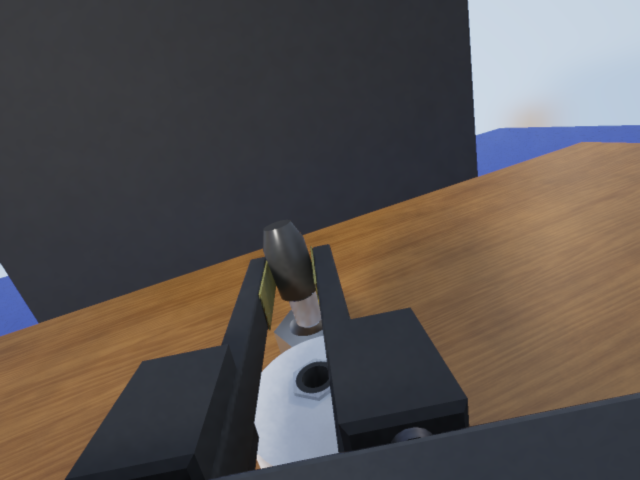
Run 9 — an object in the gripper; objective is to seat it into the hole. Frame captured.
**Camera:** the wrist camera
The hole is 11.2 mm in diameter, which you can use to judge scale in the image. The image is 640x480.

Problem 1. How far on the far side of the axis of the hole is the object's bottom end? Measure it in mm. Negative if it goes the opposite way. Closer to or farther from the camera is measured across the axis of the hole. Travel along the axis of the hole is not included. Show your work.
Tip at [311, 321], hole at [315, 376]
Gap along the axis ≈ 20.4 mm
Pushed straight in, it lands at [322, 363]
Its miss has a component of 10.5 px away from the camera
Scale that way ≈ 1.79 px/mm
Offset = 10.5 / 1.79 = 5.9 mm
Final answer: +5.9
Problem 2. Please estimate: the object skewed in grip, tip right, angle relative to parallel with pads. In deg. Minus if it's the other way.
+6
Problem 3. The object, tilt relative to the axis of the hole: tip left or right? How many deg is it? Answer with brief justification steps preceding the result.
Tip at [311, 321]
30 mm back along its center line: [286, 251]
If it were straight, that would be at [291, 251]
The difference has a component of 4.9 px left
At about 2.87 px/mm, that's 4.9 / 2.87 = 1.7 mm
Its upper end leans asin(1.7 / 30) = 3° that way, so its tip points right
Final answer: Right, 3°
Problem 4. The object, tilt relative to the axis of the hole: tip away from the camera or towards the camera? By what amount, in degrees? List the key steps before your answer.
If it were straight, the object would be seen about 56° from end-on
It's seen about 59° from end-on
Its upper end leans 59 - 56 = 3° away from the camera, so its tip points towards the camera
Final answer: Towards, 3°
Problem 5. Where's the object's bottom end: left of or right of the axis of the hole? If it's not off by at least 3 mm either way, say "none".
Right
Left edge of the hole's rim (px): [302, 381]
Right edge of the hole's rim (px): [329, 371]
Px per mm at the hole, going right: 2.6
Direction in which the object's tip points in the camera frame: [0.29, 0.90, 0.32]
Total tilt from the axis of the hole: 4°
